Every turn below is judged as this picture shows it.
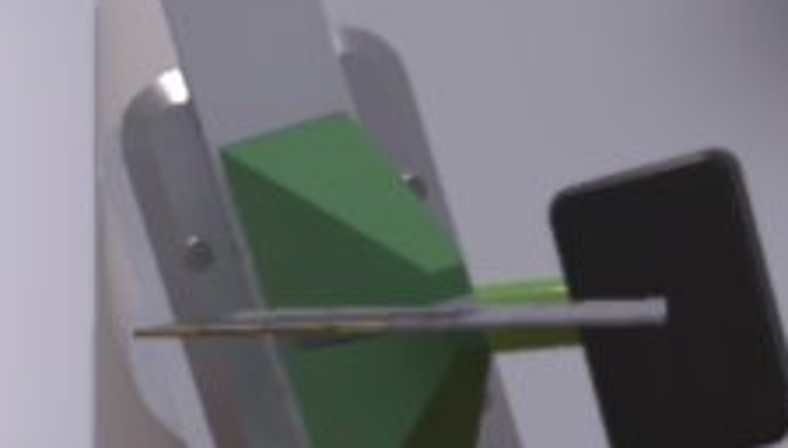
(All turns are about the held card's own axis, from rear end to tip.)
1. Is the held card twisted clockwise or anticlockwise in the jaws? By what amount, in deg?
clockwise, 15°
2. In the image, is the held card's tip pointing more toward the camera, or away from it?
toward
